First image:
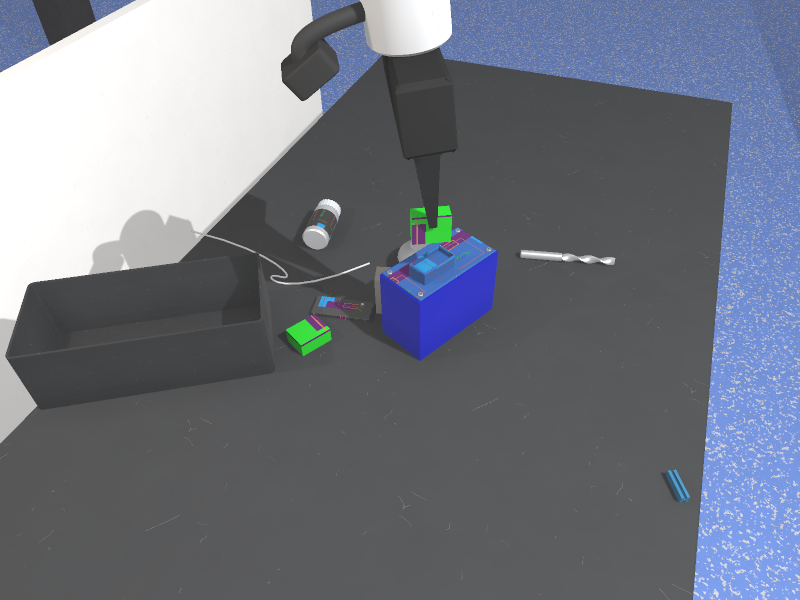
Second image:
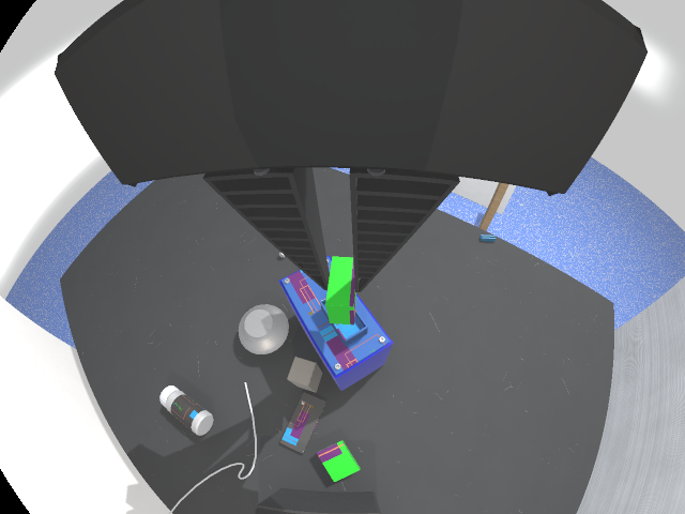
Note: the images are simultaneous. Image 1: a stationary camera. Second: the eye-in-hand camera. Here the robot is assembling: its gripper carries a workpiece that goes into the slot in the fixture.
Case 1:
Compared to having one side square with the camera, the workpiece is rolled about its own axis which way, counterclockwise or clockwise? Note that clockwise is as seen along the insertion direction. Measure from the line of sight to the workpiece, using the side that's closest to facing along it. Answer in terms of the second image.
Clockwise
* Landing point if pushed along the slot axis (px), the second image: (345, 316)
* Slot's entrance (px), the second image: (343, 313)
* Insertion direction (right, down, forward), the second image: [-0.01, 0.59, 0.81]
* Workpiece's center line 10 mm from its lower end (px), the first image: (430, 229)
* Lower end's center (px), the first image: (430, 237)
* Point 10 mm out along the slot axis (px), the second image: (342, 308)
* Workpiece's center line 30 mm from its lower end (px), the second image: (342, 280)
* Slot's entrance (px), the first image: (432, 259)
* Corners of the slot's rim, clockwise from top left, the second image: (321, 301), (341, 291), (366, 326), (345, 338)
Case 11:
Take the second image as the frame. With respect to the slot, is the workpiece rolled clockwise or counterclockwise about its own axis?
Clockwise
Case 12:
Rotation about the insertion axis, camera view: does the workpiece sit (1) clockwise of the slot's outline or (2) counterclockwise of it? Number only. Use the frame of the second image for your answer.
1
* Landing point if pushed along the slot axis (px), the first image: (429, 260)
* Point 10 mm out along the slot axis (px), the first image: (432, 251)
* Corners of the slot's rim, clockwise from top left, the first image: (410, 263), (439, 245), (453, 254), (424, 273)
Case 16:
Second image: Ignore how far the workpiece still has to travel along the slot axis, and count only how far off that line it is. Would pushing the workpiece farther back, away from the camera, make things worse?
No
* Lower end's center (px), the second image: (344, 301)
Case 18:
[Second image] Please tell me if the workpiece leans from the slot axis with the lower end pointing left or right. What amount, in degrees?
0°
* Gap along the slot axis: 3.03 cm
